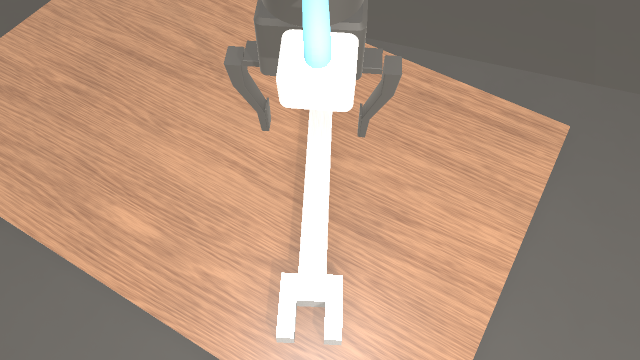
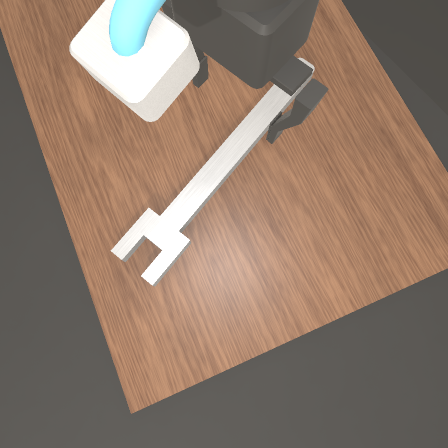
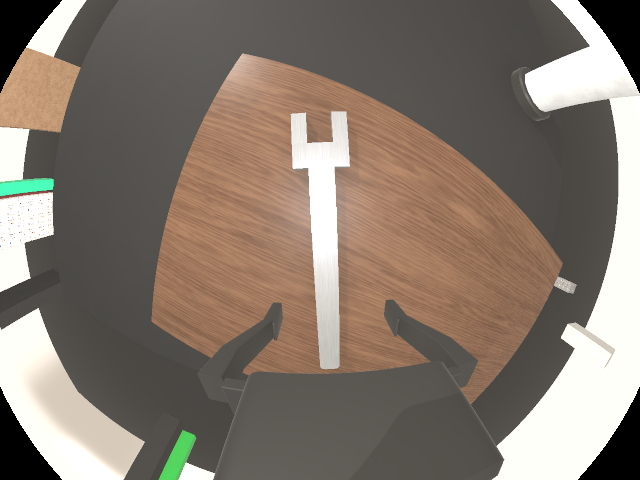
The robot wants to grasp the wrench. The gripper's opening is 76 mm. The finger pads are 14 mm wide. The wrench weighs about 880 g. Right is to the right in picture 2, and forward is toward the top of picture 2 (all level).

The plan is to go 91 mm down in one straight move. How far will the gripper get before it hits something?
About 79 mm
